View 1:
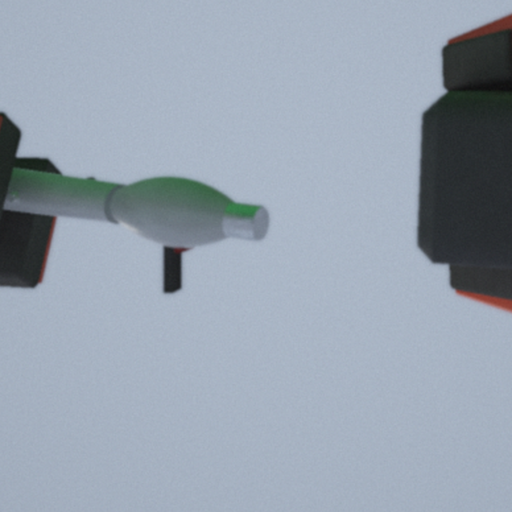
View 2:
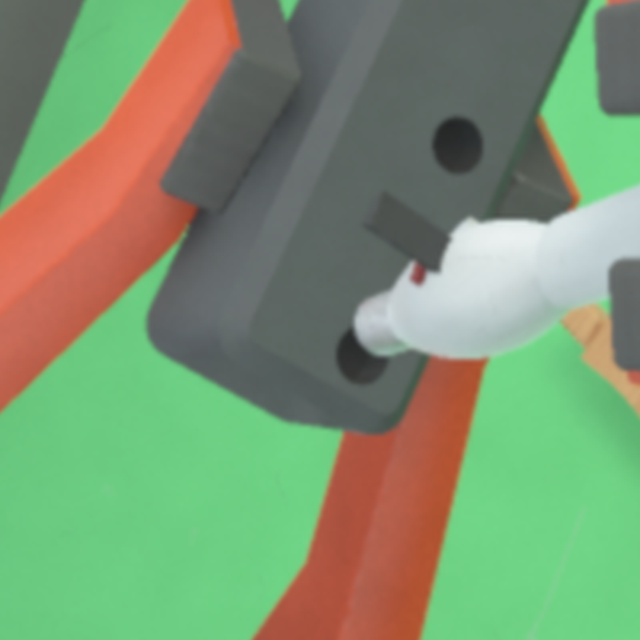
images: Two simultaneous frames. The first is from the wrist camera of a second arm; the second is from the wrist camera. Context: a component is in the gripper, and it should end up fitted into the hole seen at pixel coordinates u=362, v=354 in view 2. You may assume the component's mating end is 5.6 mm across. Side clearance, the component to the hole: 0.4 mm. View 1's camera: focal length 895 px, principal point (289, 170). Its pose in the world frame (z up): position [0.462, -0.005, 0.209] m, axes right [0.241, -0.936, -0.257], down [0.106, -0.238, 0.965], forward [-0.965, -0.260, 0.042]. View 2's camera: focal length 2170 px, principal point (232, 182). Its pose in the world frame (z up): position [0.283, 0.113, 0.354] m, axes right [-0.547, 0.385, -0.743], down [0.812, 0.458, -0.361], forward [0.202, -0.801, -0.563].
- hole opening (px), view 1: (422, 154)
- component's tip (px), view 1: (261, 223)
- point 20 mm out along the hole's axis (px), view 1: (291, 149)
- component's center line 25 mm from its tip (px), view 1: (130, 205)
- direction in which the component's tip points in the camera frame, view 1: [0.89, 0.10, -0.45]
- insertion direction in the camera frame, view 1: [0.98, 0.05, -0.21]
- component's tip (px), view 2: (378, 327)
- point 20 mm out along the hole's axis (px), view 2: (458, 362)
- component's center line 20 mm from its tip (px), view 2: (513, 281)
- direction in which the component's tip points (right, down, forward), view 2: [-0.53, 0.25, 0.81]
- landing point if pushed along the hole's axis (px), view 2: (268, 321)
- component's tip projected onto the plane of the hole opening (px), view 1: (418, 233)
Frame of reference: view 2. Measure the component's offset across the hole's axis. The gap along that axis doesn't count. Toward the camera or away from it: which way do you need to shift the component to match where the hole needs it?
Away
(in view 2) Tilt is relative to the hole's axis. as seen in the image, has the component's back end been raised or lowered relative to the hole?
it's been raised.
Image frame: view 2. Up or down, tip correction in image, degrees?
Up 13°
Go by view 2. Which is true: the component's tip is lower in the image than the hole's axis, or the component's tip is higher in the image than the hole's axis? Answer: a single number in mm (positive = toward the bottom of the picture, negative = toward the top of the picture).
-2.9
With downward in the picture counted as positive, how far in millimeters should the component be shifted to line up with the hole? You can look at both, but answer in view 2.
+2.9 mm
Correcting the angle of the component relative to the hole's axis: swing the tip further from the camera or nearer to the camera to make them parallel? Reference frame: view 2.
further
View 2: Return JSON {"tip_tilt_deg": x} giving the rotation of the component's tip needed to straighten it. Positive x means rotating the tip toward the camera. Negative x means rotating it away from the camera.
{"tip_tilt_deg": -7}
